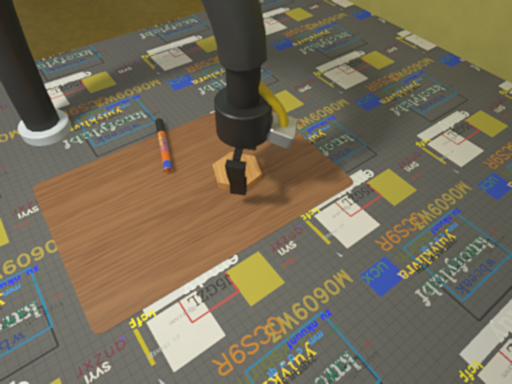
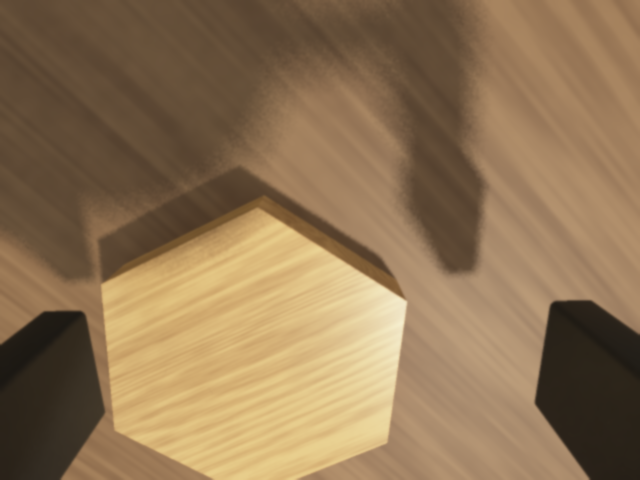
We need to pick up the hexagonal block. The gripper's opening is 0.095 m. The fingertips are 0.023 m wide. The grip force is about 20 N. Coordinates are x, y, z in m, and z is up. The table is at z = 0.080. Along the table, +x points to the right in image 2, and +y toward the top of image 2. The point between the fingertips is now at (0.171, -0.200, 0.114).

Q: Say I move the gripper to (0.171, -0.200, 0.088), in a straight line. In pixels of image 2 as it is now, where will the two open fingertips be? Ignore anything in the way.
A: (143, 308) and (492, 301)

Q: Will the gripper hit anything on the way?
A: Yes
